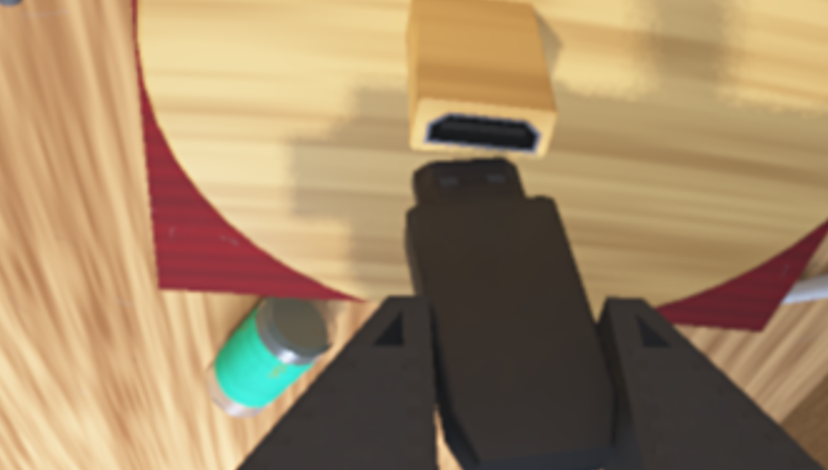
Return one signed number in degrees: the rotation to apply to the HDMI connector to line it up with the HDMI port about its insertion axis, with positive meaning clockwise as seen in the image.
5
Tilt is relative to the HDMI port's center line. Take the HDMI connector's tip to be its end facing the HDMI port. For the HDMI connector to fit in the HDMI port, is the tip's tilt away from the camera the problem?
No
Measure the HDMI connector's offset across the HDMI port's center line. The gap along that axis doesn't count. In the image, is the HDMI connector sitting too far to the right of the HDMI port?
No
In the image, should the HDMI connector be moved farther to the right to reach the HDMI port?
Yes
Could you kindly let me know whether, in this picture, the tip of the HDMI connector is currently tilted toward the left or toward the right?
The tip is tilted toward the left.
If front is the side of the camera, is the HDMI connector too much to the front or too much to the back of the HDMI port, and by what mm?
Too much to the back, 4.2 mm.
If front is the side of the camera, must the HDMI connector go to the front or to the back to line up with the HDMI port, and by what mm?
To the front, 4.2 mm.
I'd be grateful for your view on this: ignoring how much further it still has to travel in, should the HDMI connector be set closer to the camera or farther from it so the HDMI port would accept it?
closer
